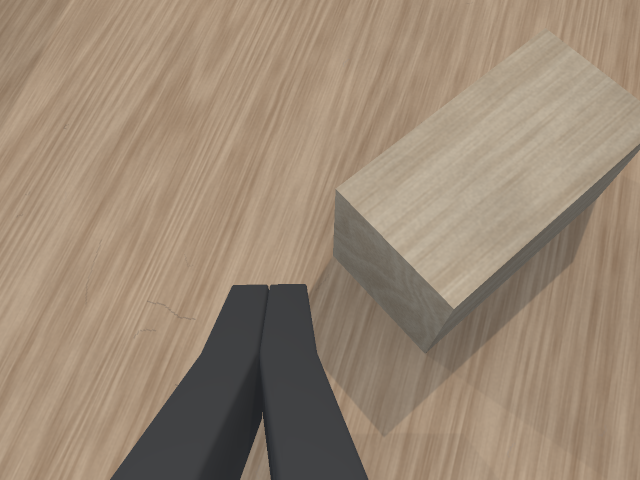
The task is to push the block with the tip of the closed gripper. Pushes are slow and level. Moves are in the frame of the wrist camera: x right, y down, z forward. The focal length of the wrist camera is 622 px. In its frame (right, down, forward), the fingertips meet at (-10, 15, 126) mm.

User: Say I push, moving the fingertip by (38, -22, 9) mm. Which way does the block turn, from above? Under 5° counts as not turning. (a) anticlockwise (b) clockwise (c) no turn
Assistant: c

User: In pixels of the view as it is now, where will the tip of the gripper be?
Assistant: (449, 209)

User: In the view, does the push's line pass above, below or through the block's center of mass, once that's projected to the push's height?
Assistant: Through it
